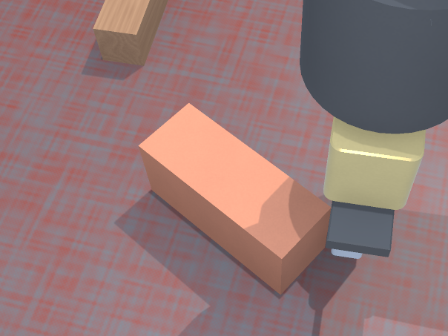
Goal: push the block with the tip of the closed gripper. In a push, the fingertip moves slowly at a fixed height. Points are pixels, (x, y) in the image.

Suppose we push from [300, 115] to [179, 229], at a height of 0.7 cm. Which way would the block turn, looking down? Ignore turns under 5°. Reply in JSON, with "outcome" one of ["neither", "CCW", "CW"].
{"outcome": "CCW"}
